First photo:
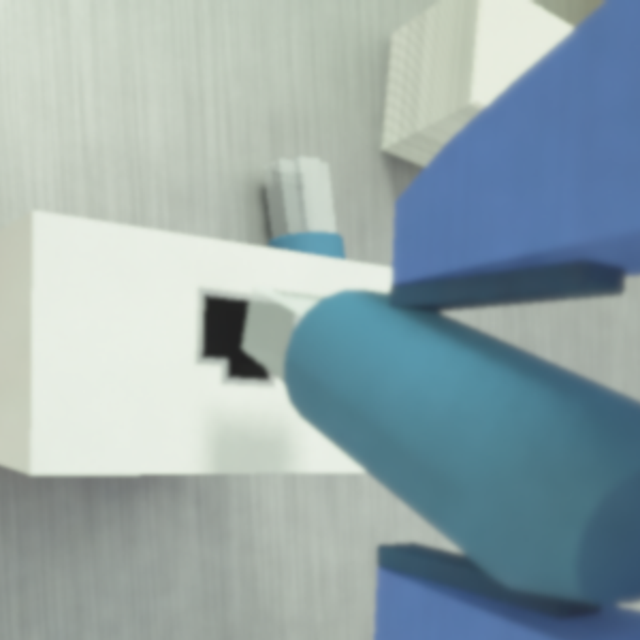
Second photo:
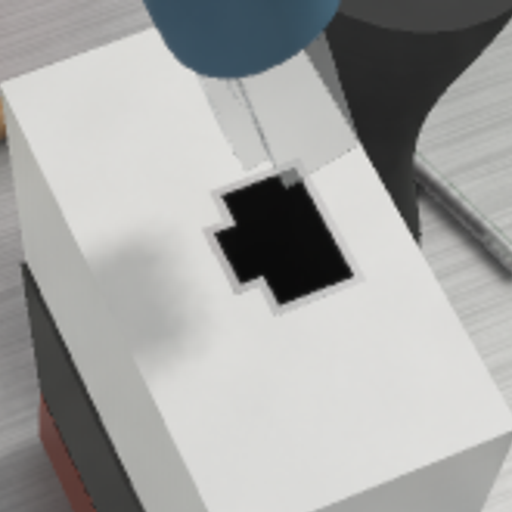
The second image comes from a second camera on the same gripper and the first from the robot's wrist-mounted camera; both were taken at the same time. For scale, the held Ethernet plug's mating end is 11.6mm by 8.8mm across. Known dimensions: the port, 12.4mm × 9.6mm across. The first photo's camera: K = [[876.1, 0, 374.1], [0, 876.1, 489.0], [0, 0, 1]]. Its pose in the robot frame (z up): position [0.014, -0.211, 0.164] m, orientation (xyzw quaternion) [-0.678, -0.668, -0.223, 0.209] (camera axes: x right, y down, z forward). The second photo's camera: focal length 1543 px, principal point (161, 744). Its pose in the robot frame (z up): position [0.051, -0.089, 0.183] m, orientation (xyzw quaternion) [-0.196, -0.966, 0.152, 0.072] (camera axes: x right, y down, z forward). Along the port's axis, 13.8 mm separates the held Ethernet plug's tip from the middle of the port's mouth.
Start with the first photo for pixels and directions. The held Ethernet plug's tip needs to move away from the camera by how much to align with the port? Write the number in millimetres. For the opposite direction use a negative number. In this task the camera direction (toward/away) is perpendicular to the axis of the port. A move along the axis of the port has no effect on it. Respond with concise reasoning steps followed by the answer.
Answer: The first photo: tip at (296, 323), port at (249, 330)
The second photo: tip at (293, 116), port at (287, 236)
Let g be the gap along the axis, d the offset away from the first photo's camera, and s the offset downward in the first photo
s ≈ -0.4 mm
In the first photo it looks 5.1 mm out along the axis: 0.46 g + 0.89 d = 5.1
In the second photo it looks 9.1 mm out along the axis: 0.58 g - 0.62 d - 0.53 s = 9.1
Solving: g = 13.8 mm, d = -1.4 mm
Answer: 1.4
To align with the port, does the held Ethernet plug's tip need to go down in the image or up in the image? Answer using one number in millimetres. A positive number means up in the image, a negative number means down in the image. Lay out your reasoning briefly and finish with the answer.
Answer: Tip at (296, 323), port at (249, 330)
Gap along the axis ≈ 13.8 mm
Pushed straight in, it lands at (238, 328)
Its miss has a component of 3.1 px up in the image
Scale that way ≈ 8.44 px/mm
Offset = 3.1 / 8.44 = 0.4 mm
Answer: -0.4
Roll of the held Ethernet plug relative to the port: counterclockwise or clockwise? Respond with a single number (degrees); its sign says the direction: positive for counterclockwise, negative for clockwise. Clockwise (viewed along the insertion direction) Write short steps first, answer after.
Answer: Across its tip, its midline runs from (289, 362) to (304, 282)
Matched to the port, that would run from (289, 362) to (304, 282)
So it's rolled about 0°
Answer: 0
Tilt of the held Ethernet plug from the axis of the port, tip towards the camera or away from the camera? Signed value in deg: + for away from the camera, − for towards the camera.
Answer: 8
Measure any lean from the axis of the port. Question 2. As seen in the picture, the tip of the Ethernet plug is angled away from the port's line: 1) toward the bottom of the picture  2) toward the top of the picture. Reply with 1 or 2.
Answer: 2
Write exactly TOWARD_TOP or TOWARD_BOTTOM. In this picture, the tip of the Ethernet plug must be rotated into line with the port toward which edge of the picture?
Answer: TOWARD_BOTTOM
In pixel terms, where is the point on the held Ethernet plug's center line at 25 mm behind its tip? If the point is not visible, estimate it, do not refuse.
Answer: (413, 394)
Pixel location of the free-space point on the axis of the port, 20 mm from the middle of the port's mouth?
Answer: (340, 322)
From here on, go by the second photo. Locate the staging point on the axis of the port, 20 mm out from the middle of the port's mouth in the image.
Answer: (306, 77)
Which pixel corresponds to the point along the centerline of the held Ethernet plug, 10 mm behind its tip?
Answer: (262, 33)
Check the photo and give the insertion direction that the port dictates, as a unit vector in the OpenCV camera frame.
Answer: [0.00, 0.29, 0.96]
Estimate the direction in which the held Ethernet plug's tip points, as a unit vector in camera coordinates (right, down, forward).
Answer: [0.31, 0.24, 0.92]
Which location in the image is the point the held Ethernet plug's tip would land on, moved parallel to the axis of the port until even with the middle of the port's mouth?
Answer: (280, 221)
